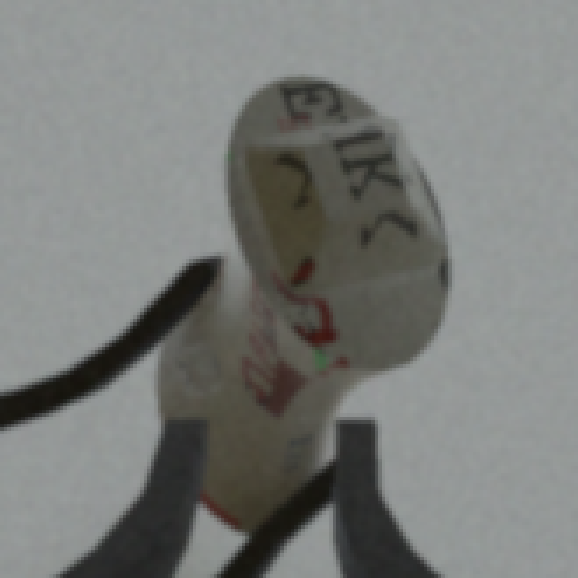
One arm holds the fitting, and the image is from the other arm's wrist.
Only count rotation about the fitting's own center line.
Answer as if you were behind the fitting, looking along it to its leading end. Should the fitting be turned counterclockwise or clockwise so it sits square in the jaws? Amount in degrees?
Clockwise, 17.8 degrees
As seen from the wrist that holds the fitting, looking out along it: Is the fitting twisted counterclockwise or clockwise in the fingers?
Counterclockwise
